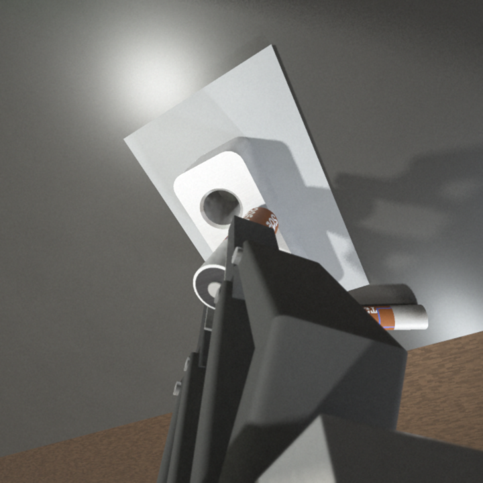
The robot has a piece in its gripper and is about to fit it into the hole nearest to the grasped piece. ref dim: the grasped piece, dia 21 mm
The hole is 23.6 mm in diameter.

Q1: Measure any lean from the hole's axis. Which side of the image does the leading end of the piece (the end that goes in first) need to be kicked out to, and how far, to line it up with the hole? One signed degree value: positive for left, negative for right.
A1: 10°
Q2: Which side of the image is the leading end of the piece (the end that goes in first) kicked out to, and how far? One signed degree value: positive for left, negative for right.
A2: -10°
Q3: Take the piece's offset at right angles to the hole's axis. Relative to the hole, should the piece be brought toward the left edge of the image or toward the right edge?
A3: It should be brought toward the left edge.
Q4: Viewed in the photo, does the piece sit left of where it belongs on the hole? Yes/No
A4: No
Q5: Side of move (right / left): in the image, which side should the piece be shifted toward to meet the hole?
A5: Left
